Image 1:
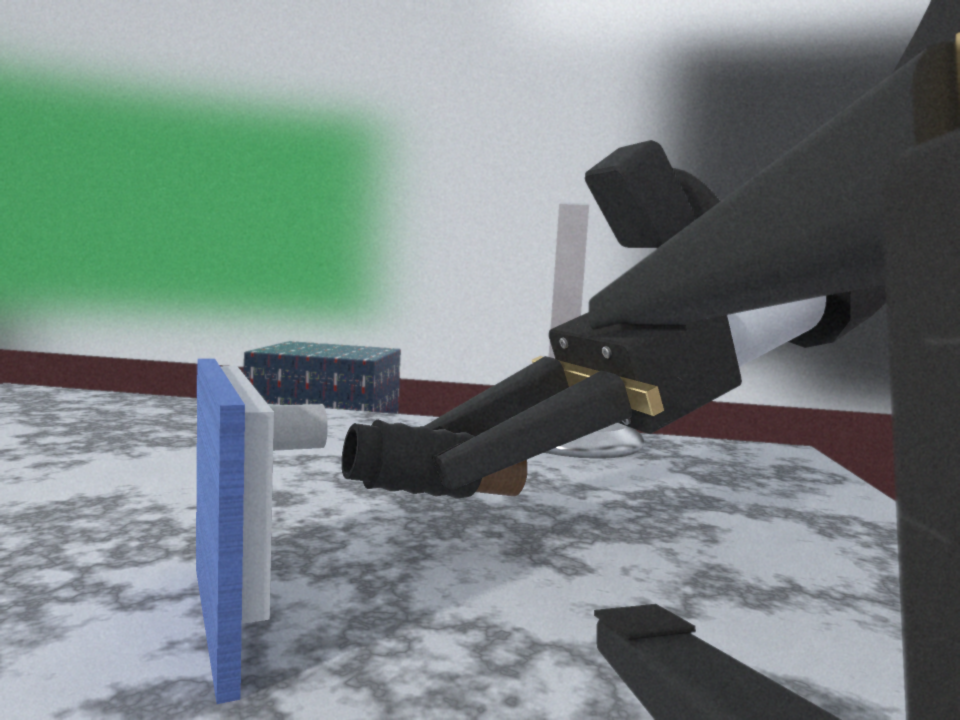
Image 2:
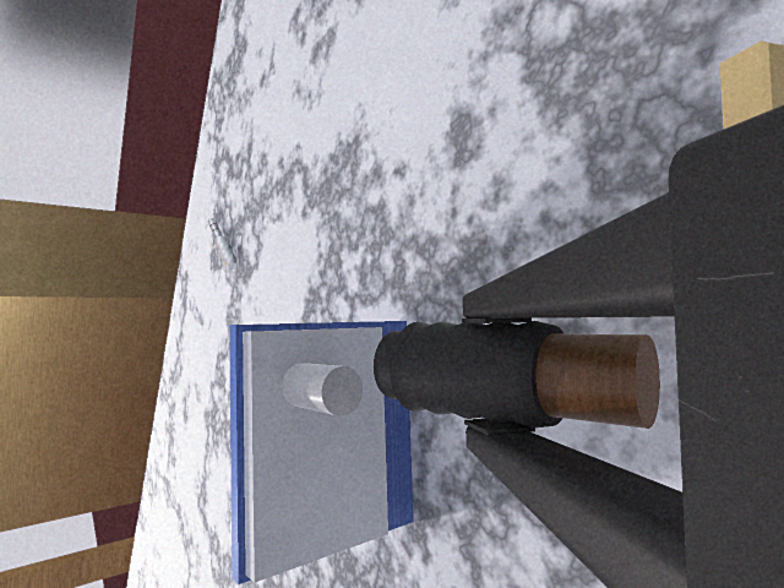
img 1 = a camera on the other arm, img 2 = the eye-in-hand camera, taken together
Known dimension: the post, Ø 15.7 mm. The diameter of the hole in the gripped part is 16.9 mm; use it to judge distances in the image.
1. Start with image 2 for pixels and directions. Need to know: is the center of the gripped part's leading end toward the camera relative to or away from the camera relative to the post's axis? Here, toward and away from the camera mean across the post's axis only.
away

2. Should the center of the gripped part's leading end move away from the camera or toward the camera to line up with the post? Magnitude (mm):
toward, 10.3 mm

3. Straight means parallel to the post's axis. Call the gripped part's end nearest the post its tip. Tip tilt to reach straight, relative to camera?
10° away from the camera.

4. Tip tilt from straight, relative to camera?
10° toward the camera.
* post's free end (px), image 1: (322, 426)
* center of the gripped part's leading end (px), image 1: (349, 450)
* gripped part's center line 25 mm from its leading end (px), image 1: (411, 458)
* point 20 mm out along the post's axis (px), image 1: (376, 423)
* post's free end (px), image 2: (342, 390)
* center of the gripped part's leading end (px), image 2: (395, 364)
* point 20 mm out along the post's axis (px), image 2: (381, 396)
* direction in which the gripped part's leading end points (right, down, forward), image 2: [-0.75, 0.05, 0.66]
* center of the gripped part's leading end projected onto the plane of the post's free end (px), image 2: (372, 362)
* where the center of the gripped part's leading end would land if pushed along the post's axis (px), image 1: (316, 452)

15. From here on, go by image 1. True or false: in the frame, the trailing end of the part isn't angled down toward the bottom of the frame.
False

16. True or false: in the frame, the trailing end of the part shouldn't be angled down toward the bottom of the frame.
True
